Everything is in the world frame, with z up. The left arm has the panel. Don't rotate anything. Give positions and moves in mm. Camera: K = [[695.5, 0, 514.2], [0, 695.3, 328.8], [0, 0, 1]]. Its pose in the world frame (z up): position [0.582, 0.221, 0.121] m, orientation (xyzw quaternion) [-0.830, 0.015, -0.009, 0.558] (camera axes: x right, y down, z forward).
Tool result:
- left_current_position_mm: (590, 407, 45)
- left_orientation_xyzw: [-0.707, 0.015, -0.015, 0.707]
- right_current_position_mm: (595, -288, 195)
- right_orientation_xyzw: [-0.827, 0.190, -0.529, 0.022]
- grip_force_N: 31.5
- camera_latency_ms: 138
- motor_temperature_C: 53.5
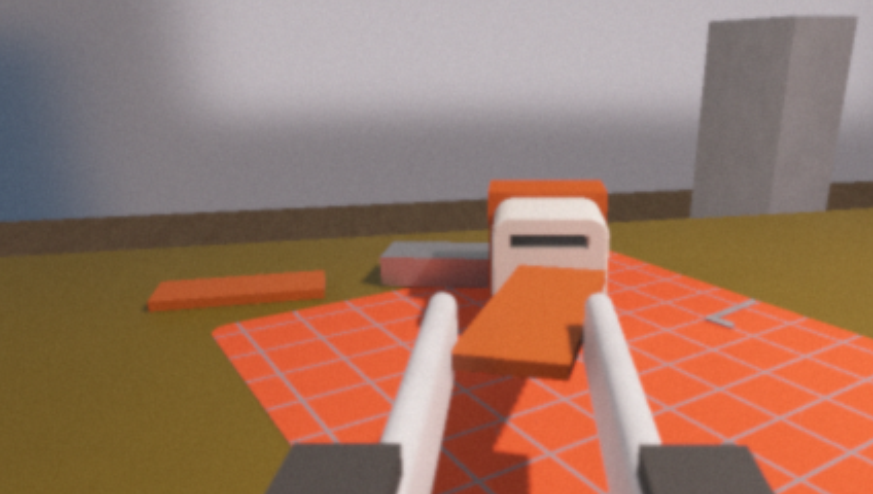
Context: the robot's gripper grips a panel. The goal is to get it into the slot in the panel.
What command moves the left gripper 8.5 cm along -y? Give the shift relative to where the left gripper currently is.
(0, -85, 0)
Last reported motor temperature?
53.5 C
